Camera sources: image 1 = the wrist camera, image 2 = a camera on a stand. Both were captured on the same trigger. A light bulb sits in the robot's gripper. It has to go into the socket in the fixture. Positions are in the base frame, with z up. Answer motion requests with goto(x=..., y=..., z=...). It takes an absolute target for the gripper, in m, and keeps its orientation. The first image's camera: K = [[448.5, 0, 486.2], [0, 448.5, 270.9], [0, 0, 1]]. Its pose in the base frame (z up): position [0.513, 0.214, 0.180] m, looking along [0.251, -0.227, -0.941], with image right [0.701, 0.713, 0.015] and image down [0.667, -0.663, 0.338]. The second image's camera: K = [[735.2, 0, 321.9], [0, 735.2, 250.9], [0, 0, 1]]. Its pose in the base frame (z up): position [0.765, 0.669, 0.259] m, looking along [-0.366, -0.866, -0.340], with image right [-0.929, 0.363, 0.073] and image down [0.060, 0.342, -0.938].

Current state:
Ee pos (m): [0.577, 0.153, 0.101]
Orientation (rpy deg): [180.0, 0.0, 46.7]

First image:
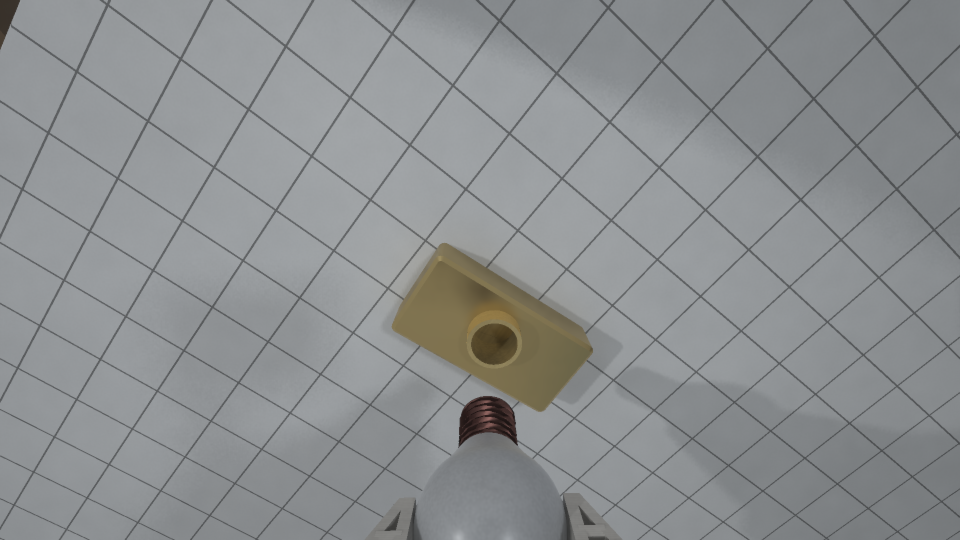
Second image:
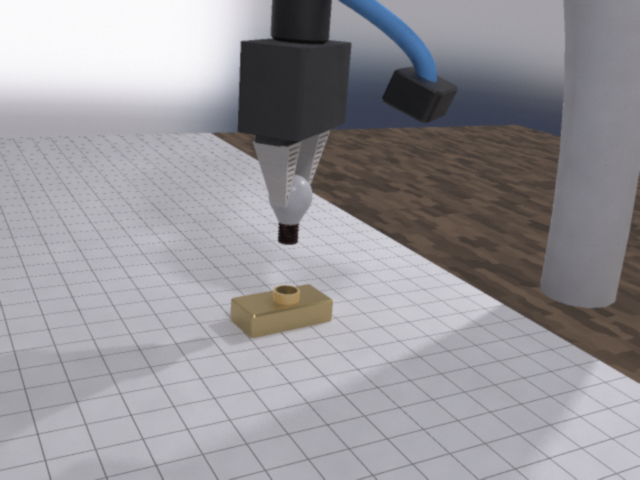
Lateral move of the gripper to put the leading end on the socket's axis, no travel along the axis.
goto(x=0.577, y=0.158, z=0.101)
